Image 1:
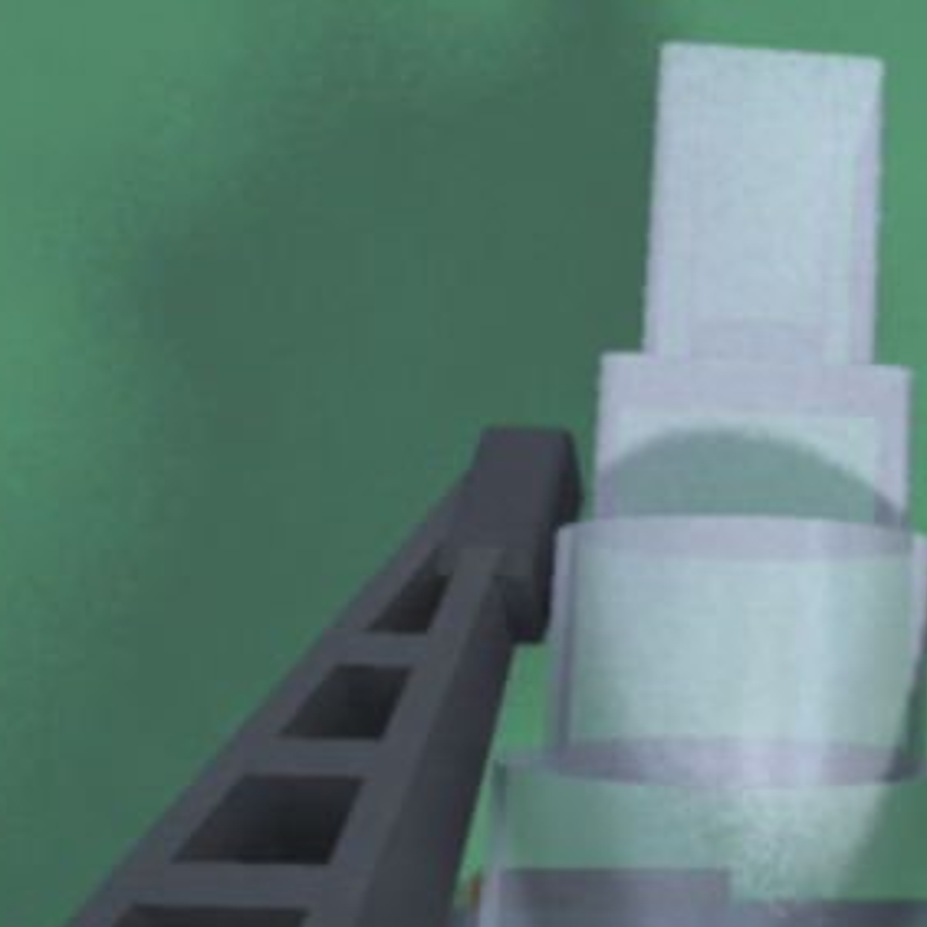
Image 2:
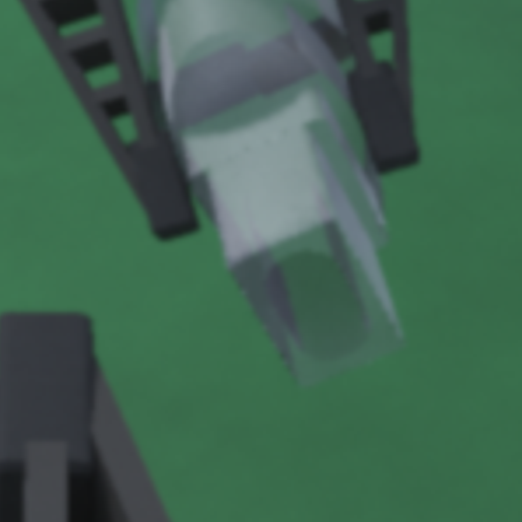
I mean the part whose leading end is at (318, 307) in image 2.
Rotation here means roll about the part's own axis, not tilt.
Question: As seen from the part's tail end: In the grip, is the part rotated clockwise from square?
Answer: yes

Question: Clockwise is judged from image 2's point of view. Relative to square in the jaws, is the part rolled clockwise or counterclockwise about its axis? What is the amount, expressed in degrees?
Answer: counterclockwise, 9 degrees
